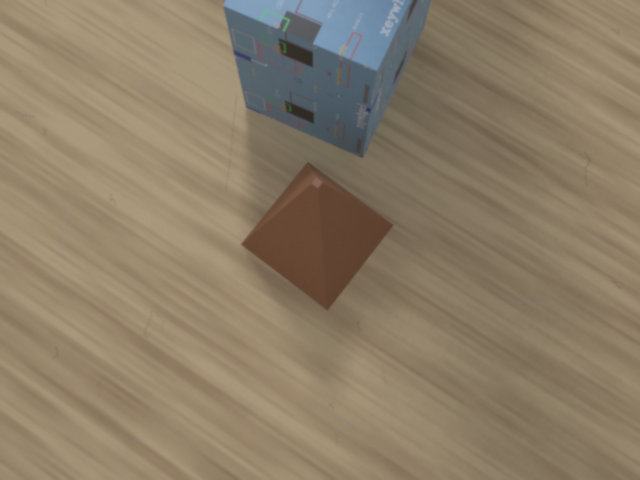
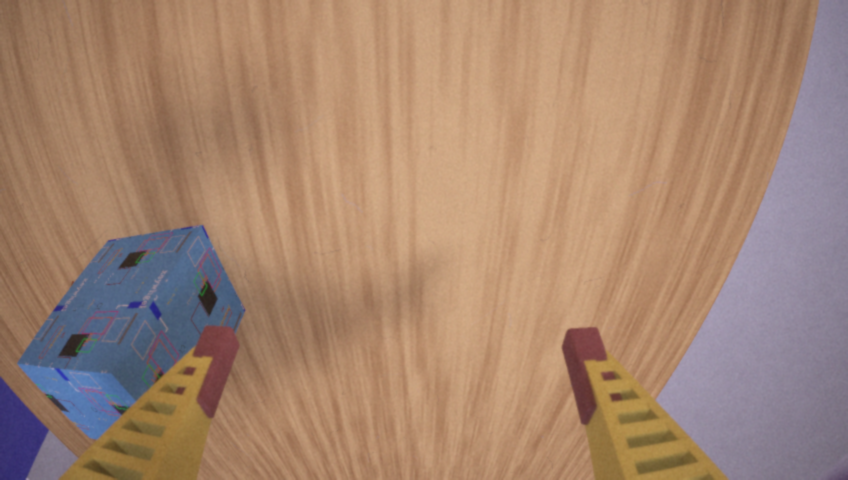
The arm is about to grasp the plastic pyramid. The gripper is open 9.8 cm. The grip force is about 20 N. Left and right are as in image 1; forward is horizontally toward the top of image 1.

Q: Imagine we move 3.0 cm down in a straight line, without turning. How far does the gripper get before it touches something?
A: All the way
